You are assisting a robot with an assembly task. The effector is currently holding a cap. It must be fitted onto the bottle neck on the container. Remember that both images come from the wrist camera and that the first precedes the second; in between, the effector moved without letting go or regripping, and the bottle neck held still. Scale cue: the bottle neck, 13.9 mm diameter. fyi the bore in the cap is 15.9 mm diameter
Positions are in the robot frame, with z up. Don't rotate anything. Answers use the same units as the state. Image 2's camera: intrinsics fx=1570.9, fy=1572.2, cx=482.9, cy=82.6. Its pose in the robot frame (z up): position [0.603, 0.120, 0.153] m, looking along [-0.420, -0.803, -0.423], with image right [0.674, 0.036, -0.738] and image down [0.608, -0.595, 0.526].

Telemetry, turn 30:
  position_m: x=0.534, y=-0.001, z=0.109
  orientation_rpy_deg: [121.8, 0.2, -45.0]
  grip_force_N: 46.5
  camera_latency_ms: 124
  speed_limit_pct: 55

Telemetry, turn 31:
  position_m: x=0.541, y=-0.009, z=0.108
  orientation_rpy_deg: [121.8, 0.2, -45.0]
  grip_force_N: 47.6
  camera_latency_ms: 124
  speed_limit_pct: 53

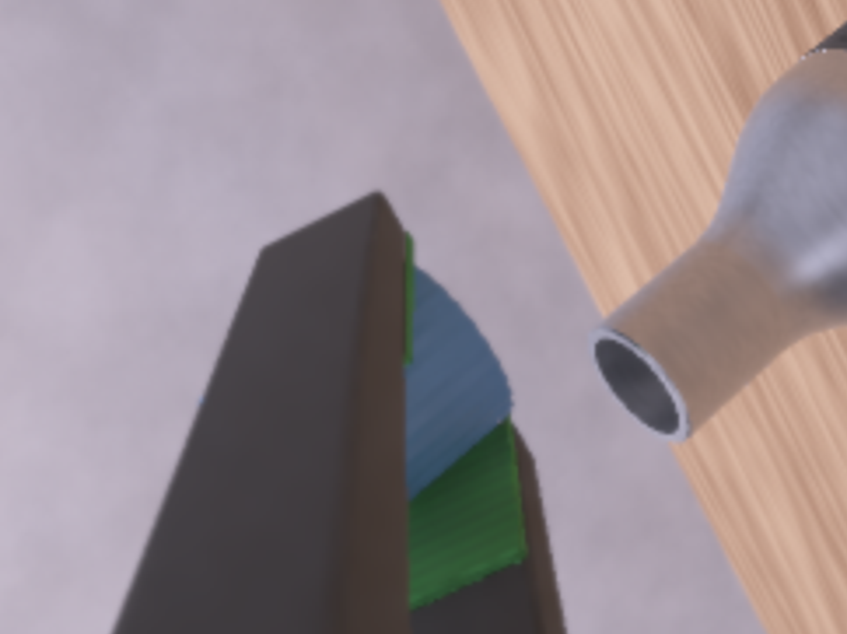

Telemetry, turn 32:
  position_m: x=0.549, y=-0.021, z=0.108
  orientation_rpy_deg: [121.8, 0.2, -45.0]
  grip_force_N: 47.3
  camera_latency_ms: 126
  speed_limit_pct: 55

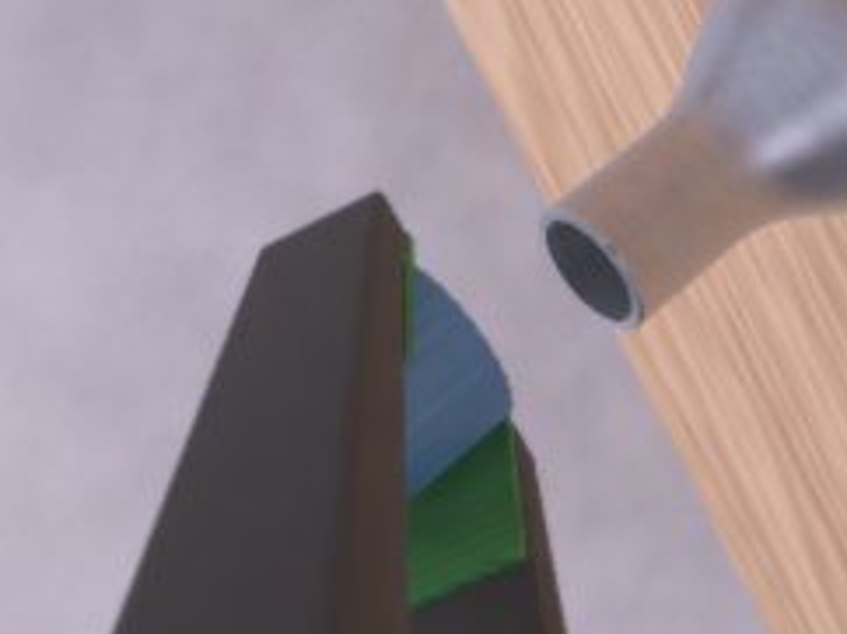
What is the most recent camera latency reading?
126 ms
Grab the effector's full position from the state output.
x=0.549, y=-0.021, z=0.108
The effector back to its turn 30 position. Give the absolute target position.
x=0.534, y=-0.001, z=0.109
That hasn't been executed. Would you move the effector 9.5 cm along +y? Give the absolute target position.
x=0.549, y=0.074, z=0.108
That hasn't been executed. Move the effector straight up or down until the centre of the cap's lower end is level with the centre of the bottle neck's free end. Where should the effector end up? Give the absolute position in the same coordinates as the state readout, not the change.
x=0.549, y=-0.021, z=0.097
